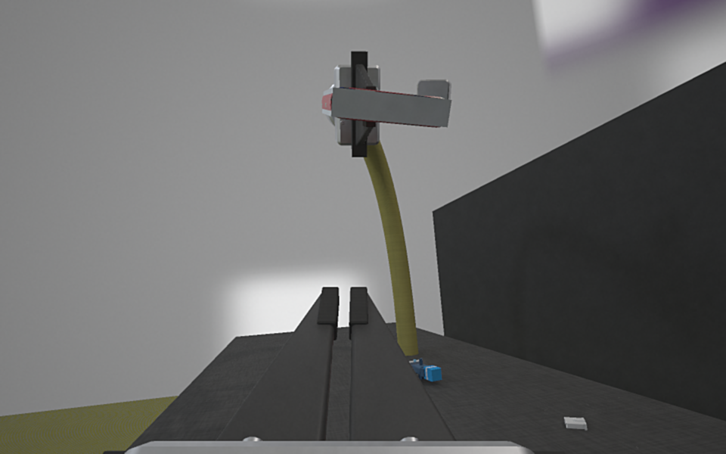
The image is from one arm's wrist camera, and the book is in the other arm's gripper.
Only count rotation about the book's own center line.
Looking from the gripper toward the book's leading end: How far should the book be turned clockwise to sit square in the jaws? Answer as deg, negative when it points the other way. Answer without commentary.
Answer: 5
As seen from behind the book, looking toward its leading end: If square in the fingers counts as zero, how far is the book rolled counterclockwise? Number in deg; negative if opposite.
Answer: 5
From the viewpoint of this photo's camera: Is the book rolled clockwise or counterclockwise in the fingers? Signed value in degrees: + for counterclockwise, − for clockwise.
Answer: -5
